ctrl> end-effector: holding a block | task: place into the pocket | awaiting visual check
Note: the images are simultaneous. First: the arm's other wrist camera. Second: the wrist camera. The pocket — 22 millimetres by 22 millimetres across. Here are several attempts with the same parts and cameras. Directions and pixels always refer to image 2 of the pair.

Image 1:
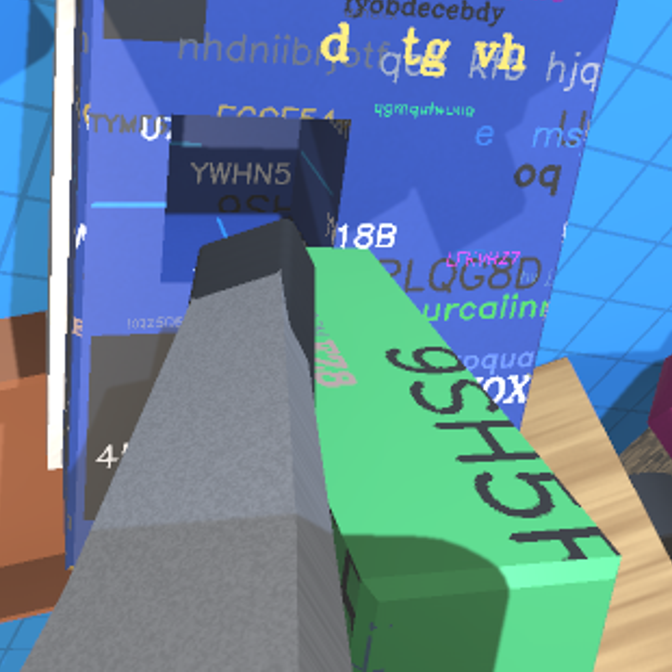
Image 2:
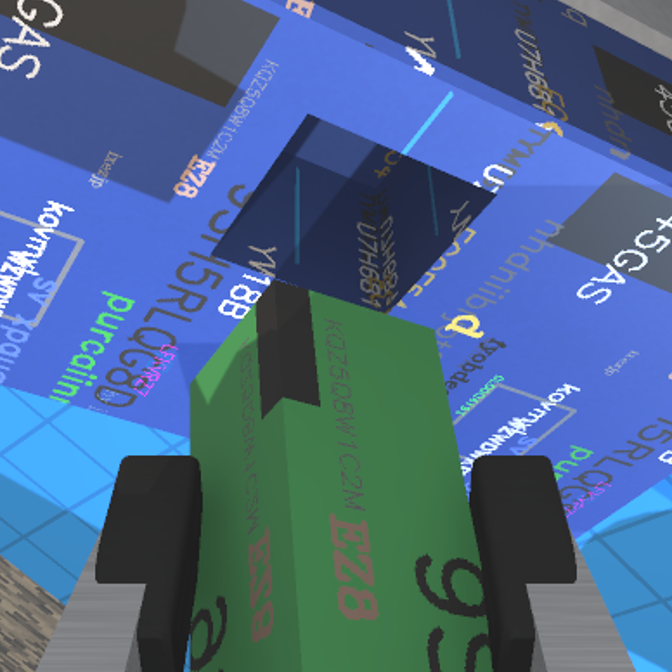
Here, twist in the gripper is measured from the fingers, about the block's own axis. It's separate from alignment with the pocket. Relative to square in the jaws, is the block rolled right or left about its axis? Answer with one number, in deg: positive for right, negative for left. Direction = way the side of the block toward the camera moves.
31

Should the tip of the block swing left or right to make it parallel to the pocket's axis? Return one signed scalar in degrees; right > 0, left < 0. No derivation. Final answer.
4

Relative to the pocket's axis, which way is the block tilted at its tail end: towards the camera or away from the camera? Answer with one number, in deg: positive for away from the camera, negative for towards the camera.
1

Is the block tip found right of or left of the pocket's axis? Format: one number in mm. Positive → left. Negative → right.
4.3

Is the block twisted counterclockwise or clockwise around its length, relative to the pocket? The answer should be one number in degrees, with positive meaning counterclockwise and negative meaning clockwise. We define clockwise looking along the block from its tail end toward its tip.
-1
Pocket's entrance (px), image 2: [350, 225]
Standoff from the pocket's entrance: 18.6 mm

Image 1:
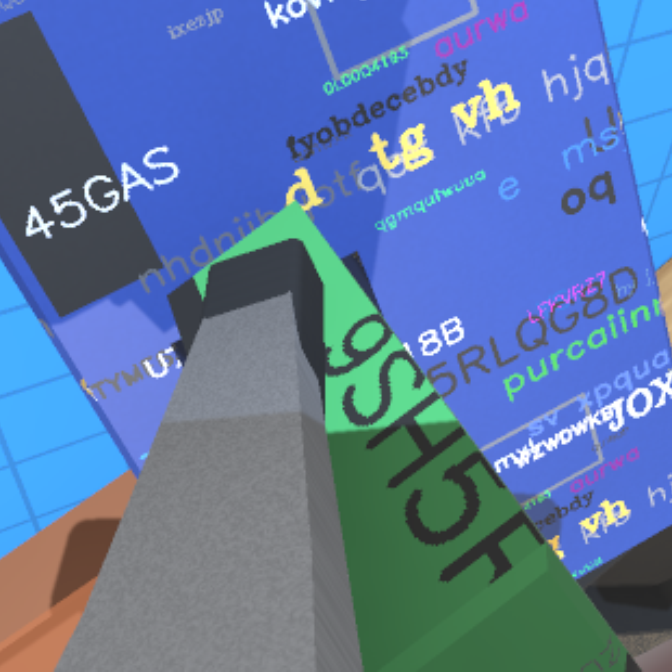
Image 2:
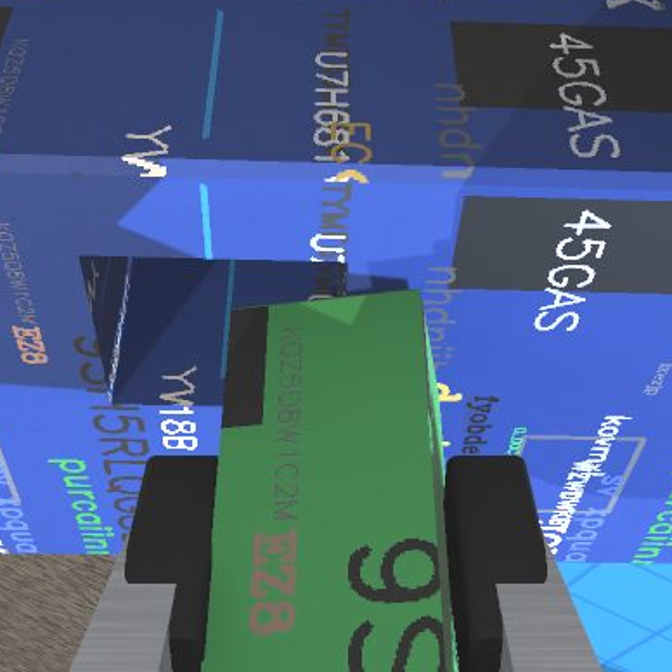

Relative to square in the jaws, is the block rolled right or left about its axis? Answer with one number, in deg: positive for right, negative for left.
-10

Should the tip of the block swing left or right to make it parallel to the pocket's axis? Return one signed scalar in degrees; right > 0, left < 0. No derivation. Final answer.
0

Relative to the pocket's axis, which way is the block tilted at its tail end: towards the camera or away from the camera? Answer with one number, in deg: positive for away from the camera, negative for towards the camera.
0

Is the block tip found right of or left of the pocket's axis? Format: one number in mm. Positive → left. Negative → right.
-10.9

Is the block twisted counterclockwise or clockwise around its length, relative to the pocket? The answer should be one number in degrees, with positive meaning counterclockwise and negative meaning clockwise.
12
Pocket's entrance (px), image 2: [219, 339]
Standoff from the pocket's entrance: 0.2 mm

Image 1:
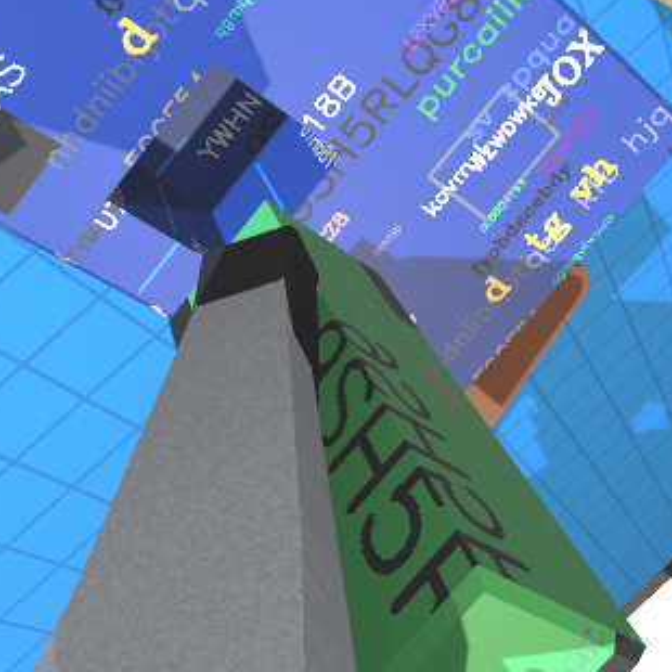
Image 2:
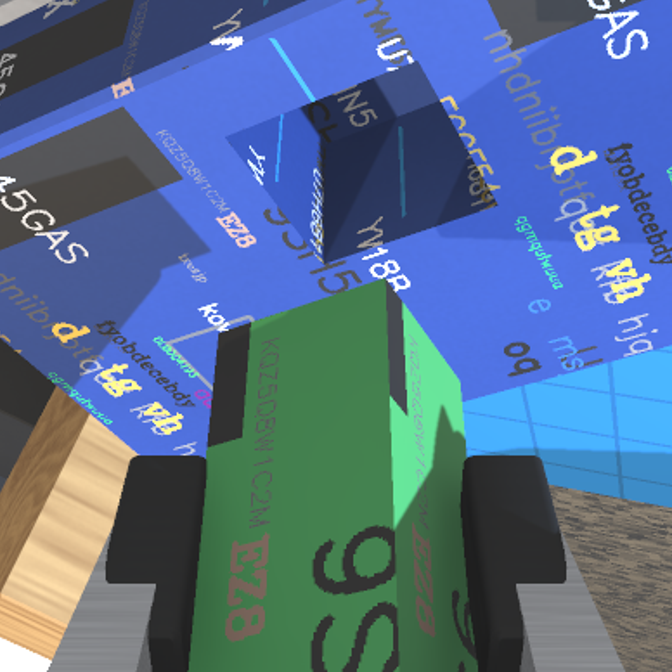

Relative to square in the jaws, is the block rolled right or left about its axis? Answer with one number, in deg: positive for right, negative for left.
-27

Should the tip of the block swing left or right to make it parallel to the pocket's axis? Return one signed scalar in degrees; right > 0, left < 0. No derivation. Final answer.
1

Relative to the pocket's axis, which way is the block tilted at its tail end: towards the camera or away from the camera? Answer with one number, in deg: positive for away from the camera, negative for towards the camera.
0

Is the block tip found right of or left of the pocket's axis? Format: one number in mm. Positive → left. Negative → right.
2.2

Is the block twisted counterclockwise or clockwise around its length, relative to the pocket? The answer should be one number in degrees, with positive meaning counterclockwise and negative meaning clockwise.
0
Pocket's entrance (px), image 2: [365, 172]
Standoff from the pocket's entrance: 25.1 mm

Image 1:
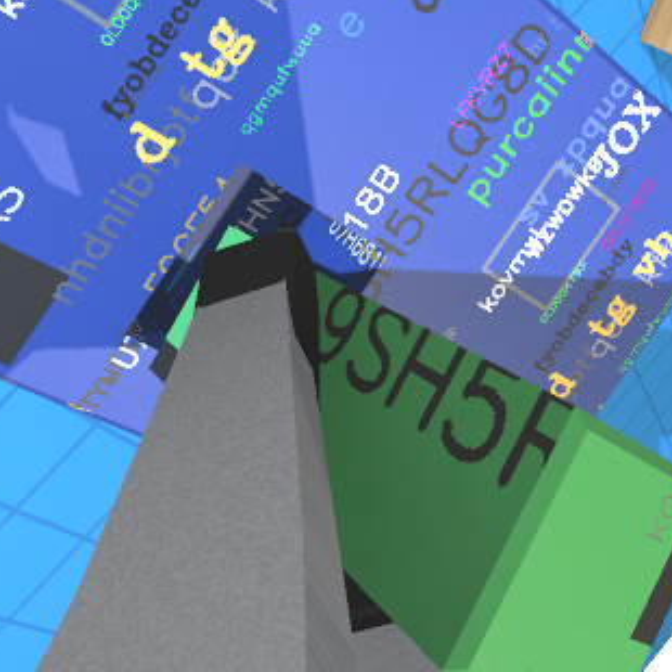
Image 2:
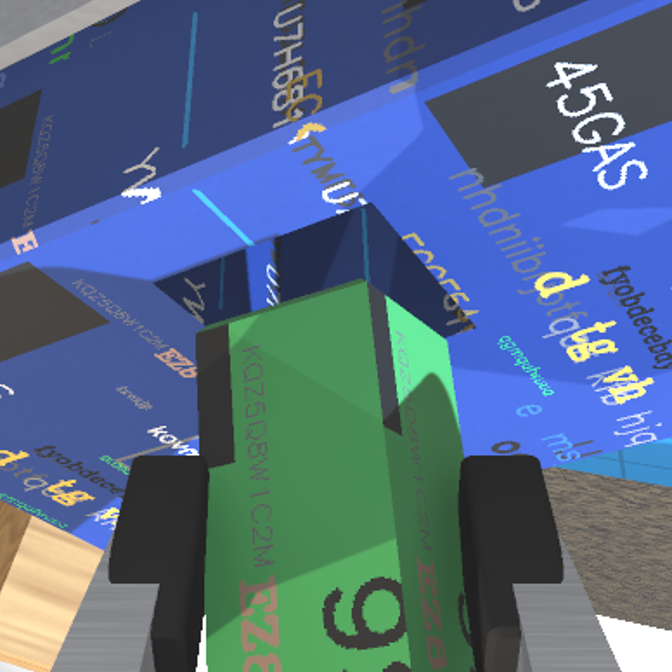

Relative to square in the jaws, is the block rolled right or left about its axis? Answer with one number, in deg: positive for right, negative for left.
-28

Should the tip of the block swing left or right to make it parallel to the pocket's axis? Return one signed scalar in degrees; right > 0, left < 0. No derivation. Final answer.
4

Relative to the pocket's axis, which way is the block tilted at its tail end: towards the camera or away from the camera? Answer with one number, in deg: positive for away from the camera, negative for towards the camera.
11

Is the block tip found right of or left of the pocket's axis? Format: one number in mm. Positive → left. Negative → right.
-0.3

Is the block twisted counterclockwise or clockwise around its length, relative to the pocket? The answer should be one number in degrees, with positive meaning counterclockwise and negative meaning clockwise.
0
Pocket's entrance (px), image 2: [320, 306]
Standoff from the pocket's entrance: 4.6 mm

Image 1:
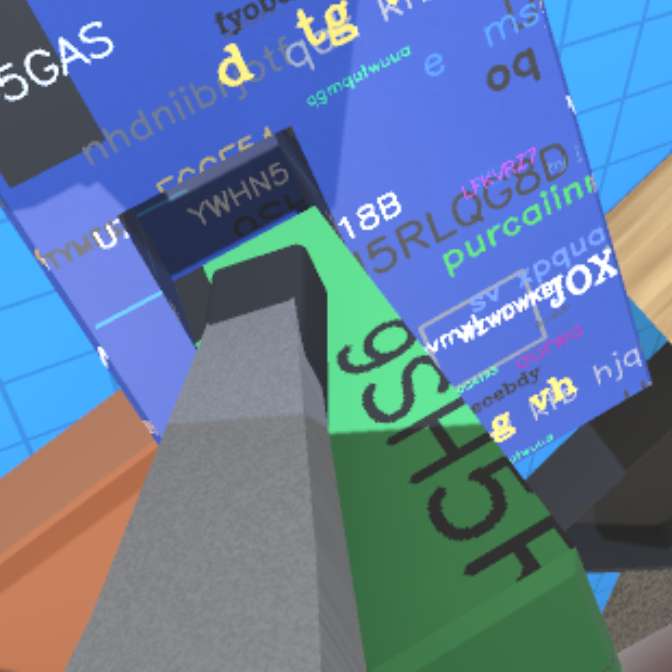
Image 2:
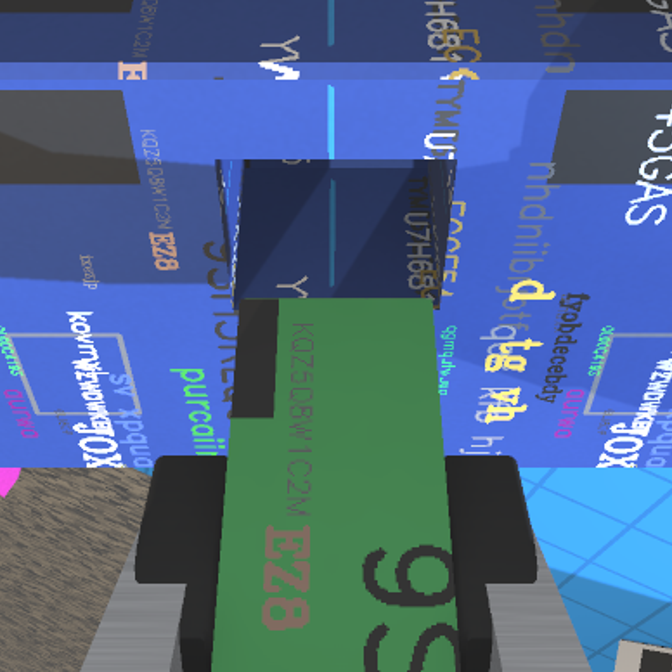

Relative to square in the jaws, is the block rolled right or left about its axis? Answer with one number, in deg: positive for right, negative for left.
0

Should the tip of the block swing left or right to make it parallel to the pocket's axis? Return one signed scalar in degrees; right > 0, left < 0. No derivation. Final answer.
0

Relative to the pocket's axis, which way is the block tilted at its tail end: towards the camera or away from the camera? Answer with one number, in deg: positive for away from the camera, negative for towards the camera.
0

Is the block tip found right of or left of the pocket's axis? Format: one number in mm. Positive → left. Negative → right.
0.0

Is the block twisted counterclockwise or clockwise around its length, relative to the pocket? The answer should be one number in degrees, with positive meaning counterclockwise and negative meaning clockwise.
0
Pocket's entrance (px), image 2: [336, 240]
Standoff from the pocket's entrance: 13.0 mm

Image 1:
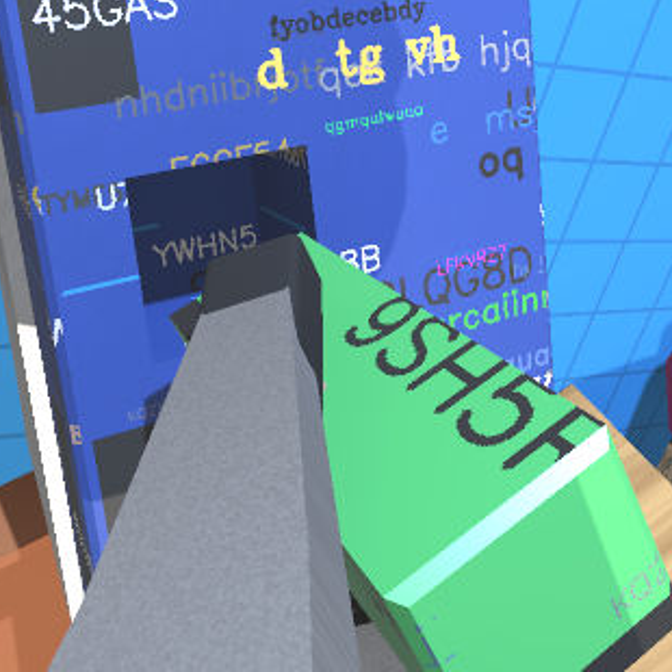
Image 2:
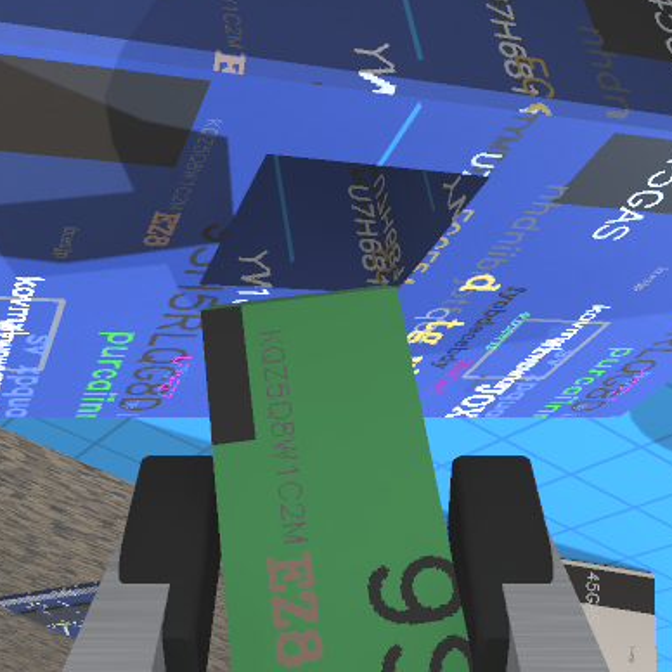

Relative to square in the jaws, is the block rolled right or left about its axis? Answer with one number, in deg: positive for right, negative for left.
1

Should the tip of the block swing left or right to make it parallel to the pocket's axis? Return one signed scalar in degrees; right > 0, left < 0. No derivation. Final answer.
-1

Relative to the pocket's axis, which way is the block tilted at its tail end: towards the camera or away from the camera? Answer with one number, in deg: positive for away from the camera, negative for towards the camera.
-2

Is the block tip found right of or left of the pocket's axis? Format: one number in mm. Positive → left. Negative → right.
5.2

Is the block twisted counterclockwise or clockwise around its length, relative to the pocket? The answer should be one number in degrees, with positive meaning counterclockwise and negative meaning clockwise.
21
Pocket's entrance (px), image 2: [338, 232]
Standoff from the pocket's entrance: 11.8 mm
